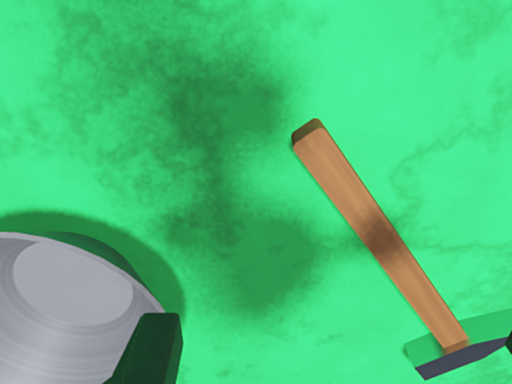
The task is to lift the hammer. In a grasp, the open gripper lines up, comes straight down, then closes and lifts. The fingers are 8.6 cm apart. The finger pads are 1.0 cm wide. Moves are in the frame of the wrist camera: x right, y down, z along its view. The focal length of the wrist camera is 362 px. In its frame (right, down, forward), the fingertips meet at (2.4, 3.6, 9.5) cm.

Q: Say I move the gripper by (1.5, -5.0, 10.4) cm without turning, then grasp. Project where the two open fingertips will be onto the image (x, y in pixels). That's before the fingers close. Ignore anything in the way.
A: (248, 166) and (404, 167)

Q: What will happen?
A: It swings in the fingers, since they grip too far from its center of mass.
